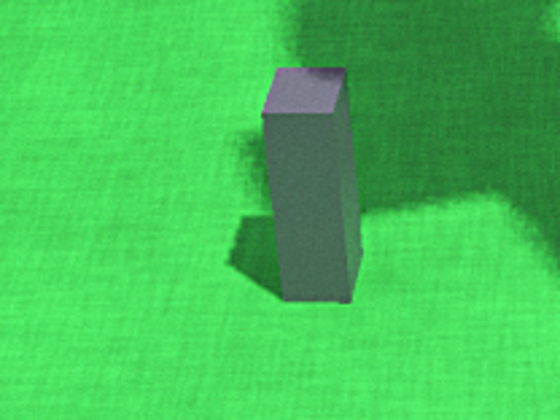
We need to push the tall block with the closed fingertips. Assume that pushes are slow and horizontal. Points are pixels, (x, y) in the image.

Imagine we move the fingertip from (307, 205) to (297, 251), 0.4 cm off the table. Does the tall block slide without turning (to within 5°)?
No
